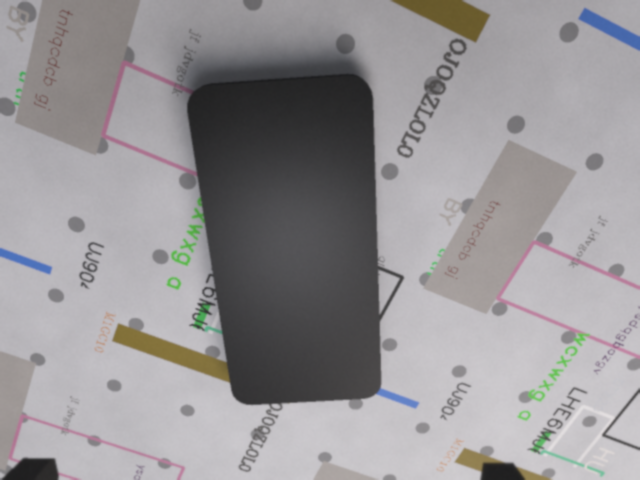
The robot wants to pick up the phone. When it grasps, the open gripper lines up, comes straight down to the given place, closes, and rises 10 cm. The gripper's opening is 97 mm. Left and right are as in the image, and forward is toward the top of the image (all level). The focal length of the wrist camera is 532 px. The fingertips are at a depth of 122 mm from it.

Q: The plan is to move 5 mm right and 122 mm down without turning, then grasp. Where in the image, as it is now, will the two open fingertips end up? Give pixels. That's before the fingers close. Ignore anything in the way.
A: [195, 253] and [415, 256]

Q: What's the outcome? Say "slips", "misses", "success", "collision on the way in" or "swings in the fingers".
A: success

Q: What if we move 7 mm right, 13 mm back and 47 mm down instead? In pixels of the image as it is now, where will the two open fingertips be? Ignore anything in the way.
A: [153, 387] and [457, 390]

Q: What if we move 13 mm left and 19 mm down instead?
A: [39, 411] and [409, 415]

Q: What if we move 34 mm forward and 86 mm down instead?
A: [150, 205] and [423, 209]
